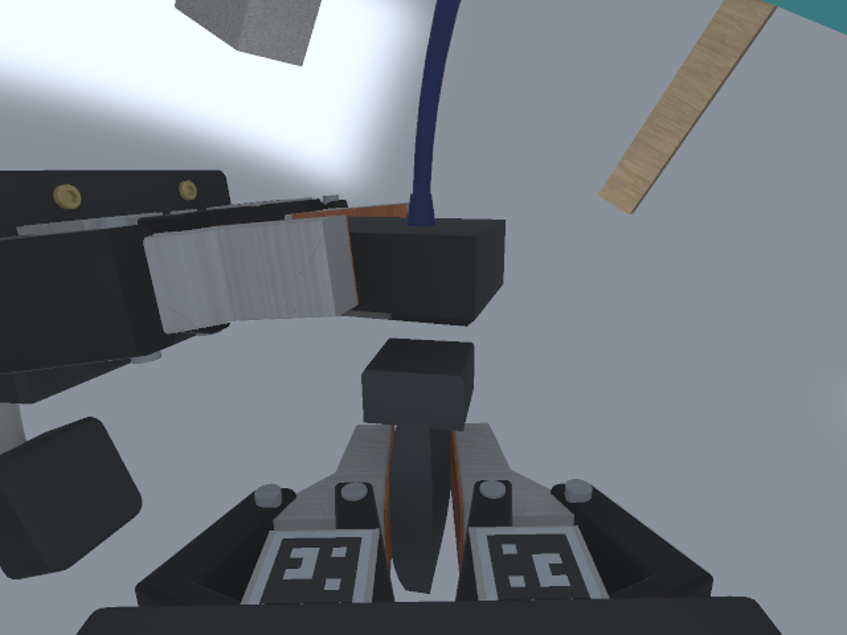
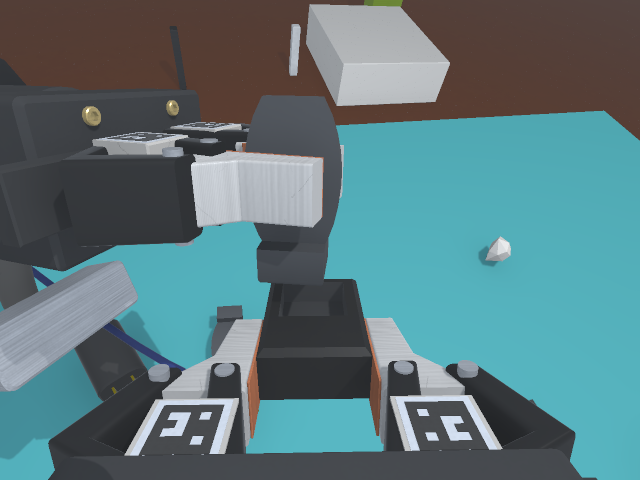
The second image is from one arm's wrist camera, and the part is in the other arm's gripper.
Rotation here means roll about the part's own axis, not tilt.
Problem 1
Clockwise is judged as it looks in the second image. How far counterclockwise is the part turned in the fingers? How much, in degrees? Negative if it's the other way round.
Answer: +11.7

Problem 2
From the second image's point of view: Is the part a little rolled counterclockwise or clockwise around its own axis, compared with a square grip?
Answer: Counterclockwise
